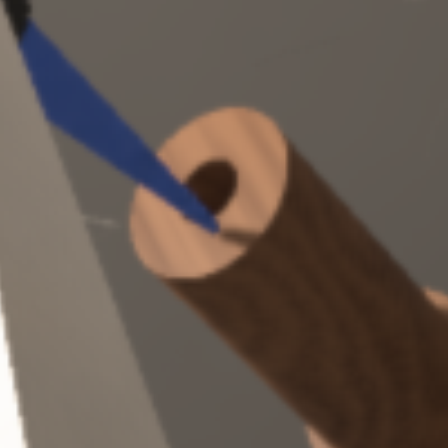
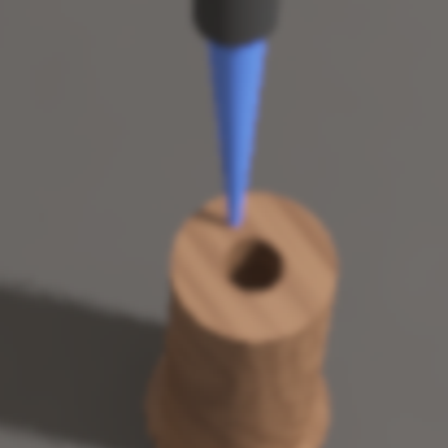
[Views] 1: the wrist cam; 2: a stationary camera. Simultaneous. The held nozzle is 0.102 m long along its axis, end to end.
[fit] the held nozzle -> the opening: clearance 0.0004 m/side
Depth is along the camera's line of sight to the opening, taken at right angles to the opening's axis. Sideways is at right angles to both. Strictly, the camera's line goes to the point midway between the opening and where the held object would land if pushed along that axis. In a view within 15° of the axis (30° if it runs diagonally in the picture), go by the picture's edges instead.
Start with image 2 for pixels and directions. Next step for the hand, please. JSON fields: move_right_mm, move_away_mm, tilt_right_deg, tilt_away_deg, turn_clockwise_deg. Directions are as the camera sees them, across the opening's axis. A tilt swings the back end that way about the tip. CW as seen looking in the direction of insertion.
{"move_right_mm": 2.9, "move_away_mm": -5.0, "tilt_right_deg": 3, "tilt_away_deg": -6, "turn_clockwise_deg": 0}
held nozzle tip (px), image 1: (214,228)
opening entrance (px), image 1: (207,190)
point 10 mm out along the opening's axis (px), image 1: (157,137)
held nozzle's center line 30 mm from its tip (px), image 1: (54,88)
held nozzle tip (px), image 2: (234,222)
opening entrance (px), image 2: (254,265)
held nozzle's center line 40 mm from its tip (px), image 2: (235,21)
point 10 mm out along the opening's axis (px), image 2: (258,228)
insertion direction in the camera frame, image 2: [0.04, 0.45, 0.89]
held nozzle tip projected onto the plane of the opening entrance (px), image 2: (233,225)
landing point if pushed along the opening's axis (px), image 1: (219,233)
